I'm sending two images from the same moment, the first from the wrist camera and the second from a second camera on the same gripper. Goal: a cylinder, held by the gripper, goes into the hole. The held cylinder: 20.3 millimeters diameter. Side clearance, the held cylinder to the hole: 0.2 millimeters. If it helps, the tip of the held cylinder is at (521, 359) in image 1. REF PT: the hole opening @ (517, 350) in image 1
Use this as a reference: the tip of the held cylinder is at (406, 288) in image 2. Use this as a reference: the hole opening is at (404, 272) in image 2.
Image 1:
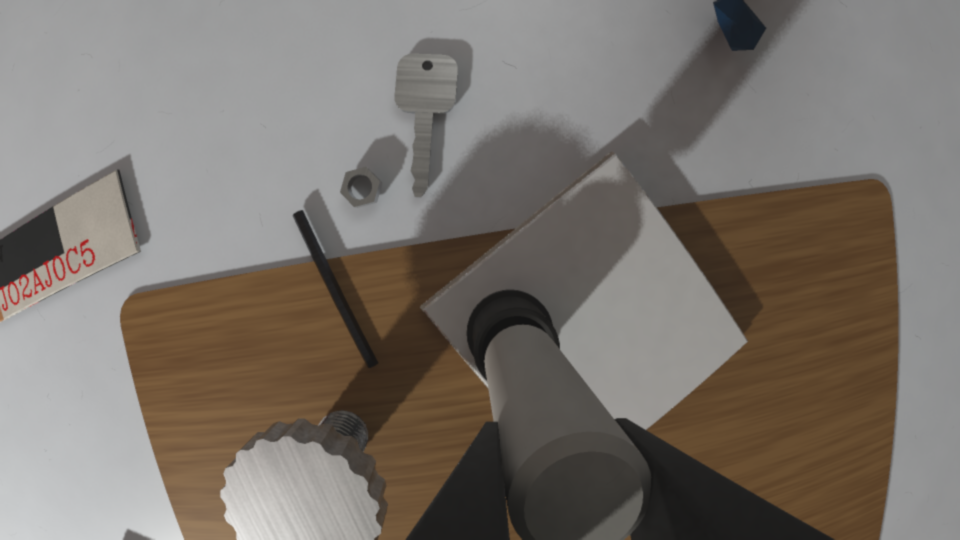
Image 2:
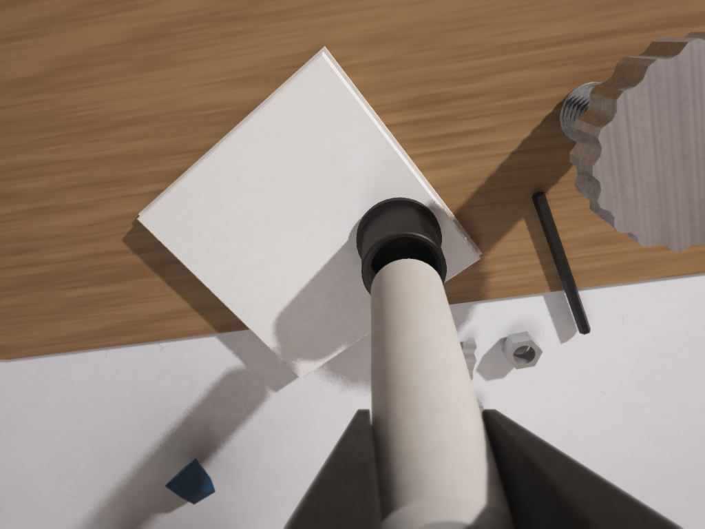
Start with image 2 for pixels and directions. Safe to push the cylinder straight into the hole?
Yes. It's lined up and straight, so push it straight in.
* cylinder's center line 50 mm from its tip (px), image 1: (548, 423)
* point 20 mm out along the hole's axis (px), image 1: (524, 368)
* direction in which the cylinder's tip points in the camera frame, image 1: [-0.03, -0.08, 1.00]
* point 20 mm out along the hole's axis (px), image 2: (409, 304)
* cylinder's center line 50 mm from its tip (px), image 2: (423, 405)
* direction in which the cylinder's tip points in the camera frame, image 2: [0.03, -0.41, 0.91]
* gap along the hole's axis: 11 mm
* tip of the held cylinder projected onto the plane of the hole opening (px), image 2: (403, 272)
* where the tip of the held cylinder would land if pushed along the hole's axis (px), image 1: (517, 350)
